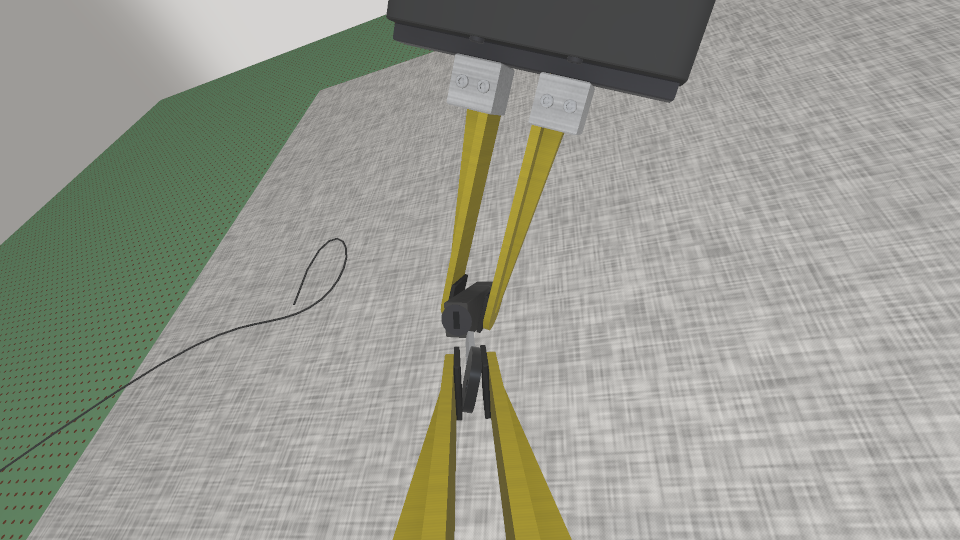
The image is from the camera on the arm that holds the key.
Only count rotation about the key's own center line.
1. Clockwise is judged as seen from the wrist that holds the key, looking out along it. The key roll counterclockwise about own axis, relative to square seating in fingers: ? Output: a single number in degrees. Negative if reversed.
-14
